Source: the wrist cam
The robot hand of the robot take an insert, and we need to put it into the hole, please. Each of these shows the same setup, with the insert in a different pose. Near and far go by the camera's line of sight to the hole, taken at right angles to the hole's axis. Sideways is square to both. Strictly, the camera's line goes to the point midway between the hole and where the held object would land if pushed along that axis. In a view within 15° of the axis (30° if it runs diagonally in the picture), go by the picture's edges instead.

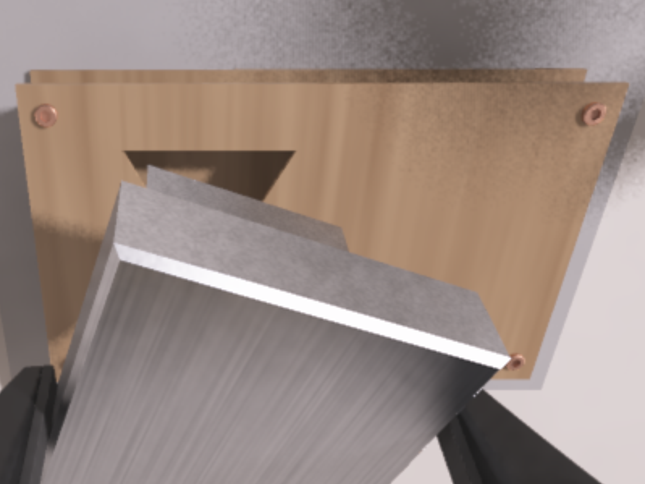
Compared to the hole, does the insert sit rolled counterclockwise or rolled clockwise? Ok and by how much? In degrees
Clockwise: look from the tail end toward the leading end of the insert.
Clockwise, 19 degrees
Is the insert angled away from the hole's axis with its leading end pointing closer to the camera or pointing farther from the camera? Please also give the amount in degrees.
Closer, 11 degrees
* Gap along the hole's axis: 28.1 mm

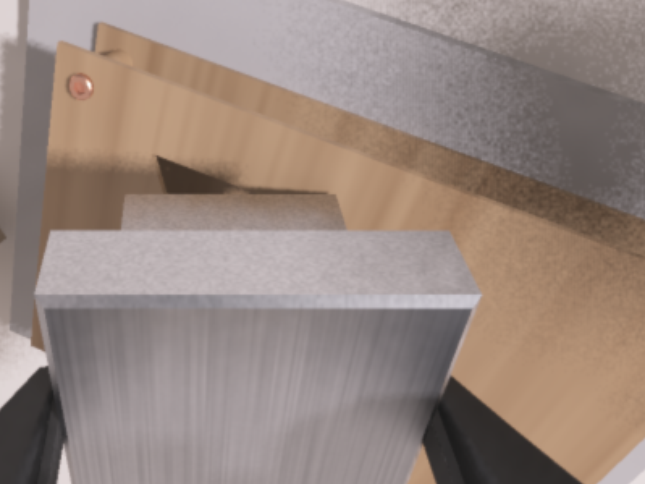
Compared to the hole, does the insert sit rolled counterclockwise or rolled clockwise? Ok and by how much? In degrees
Counterclockwise, 12 degrees
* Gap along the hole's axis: 6.0 mm

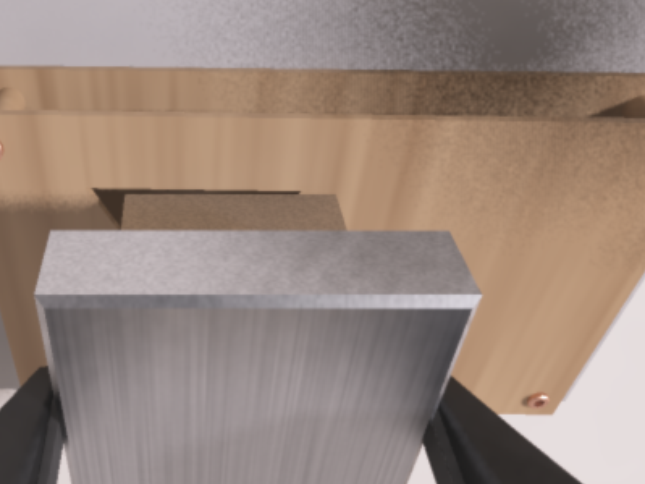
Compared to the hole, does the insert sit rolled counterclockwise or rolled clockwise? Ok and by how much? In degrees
0 degrees
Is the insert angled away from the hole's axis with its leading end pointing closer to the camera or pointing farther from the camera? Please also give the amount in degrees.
Farther, 3 degrees
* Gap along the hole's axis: 1.1 mm

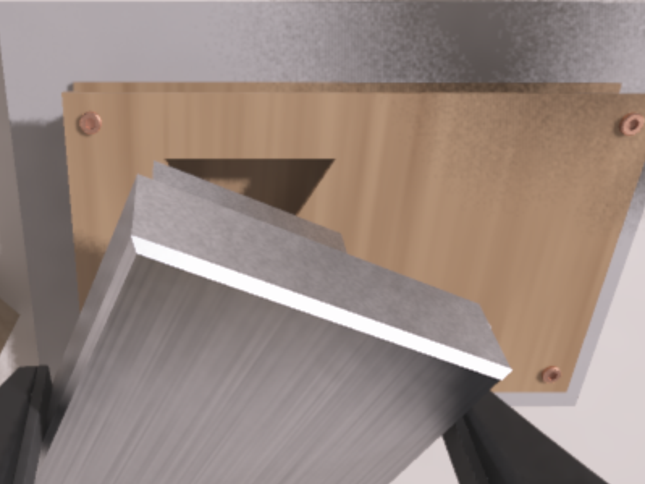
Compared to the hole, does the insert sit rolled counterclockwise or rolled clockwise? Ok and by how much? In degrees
Clockwise, 23 degrees
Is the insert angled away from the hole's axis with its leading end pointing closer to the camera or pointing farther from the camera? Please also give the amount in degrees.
Closer, 14 degrees
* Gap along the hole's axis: 29.0 mm

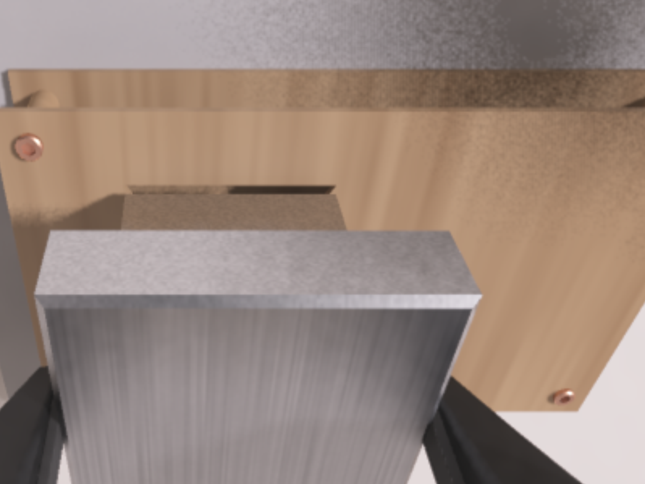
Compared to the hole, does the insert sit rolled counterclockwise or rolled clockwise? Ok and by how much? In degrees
0 degrees
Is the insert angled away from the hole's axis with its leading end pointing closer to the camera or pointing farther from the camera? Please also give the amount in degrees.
0 degrees
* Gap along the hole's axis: 2.3 mm

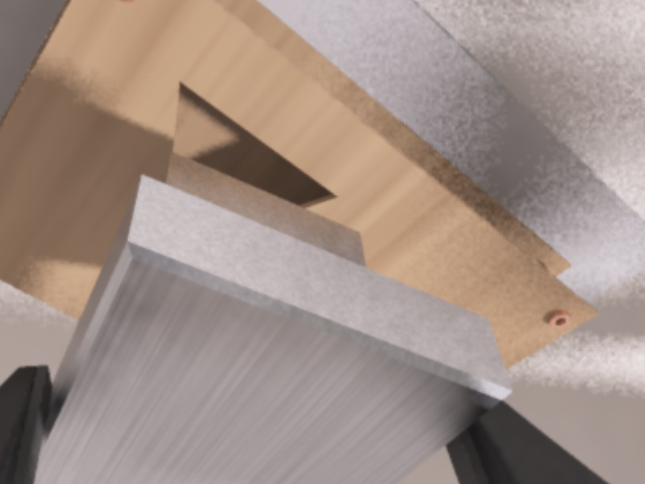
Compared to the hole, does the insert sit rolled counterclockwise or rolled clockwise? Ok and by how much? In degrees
Counterclockwise, 13 degrees
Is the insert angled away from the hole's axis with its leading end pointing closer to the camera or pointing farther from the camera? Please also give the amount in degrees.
Farther, 1 degree
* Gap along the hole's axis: 11.2 mm

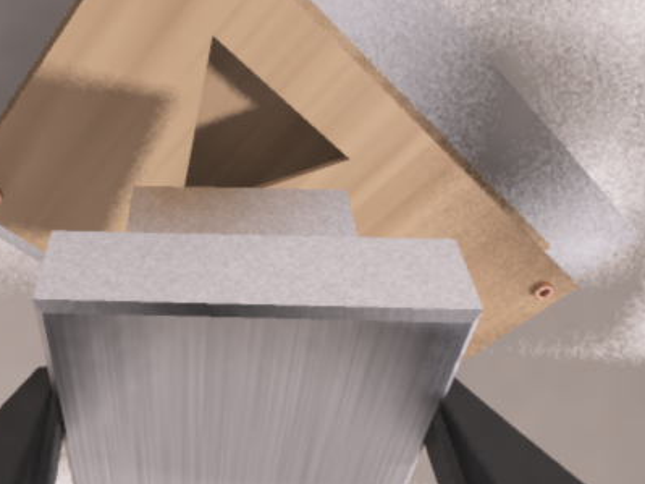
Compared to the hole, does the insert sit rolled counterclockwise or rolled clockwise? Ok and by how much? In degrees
Counterclockwise, 40 degrees
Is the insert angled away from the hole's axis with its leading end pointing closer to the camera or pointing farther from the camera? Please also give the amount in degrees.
Closer, 2 degrees
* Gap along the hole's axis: 22.2 mm

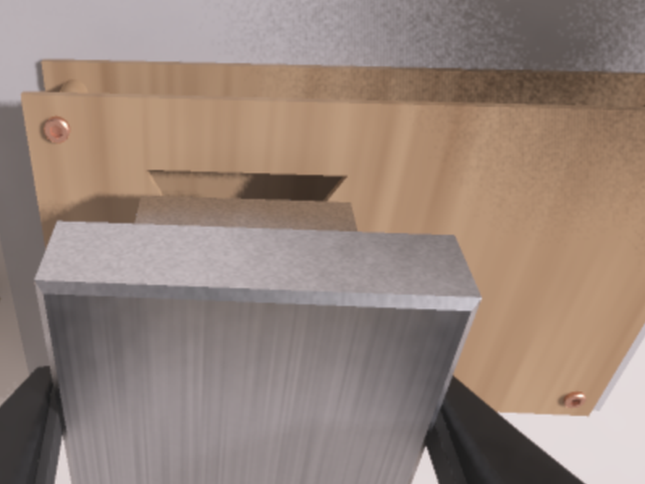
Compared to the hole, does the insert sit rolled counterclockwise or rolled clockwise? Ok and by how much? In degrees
0 degrees
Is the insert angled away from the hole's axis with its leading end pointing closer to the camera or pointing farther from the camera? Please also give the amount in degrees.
0 degrees
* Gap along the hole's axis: 8.5 mm
